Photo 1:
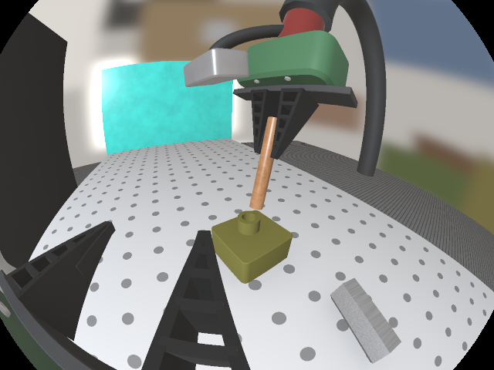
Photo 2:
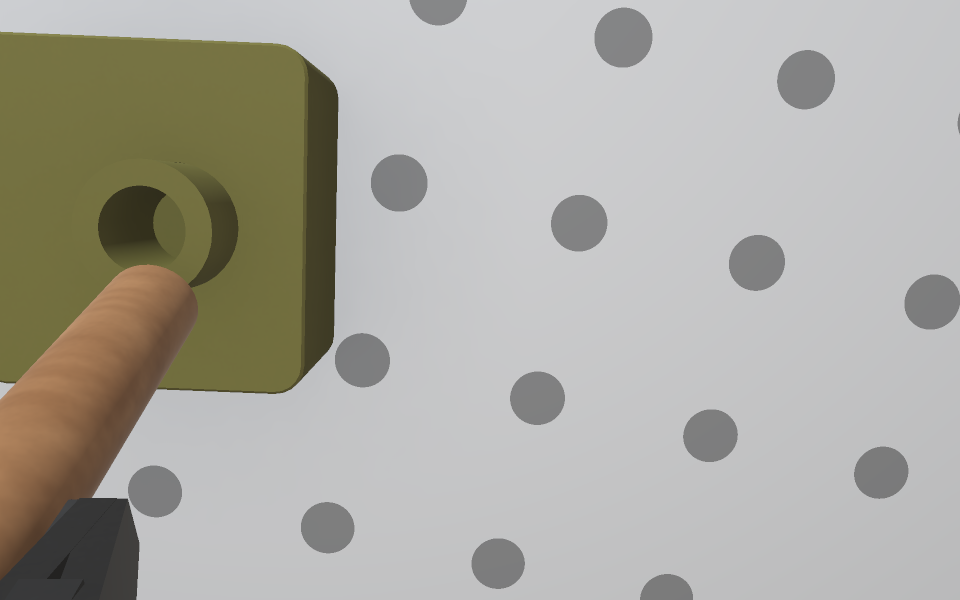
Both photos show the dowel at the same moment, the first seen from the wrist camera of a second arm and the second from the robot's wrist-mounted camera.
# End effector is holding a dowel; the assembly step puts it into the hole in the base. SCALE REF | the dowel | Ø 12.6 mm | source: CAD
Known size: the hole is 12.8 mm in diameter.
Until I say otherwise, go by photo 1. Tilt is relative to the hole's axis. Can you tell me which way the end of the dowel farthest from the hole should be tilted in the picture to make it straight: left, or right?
Left

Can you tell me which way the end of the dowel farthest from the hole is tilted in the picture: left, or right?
Right

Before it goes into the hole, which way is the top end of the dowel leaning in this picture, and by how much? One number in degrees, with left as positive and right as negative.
-9°

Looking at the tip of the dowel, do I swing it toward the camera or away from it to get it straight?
Away

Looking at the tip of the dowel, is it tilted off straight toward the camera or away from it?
Toward

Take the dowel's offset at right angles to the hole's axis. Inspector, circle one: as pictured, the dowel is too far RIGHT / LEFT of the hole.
Right

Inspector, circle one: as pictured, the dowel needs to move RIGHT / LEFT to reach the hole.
Left

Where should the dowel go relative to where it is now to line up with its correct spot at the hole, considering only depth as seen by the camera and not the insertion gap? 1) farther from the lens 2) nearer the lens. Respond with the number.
2
